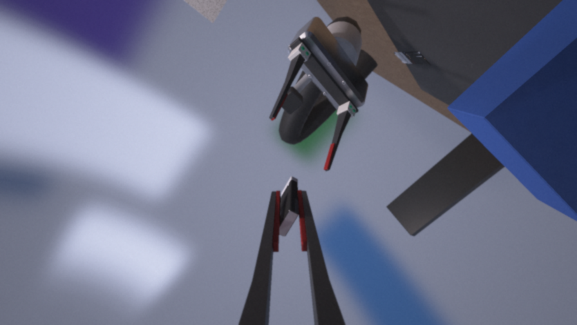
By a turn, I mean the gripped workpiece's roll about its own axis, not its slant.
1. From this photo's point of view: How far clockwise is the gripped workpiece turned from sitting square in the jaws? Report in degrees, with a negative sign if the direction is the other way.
29
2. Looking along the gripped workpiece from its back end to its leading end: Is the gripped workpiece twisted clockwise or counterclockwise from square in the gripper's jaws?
clockwise
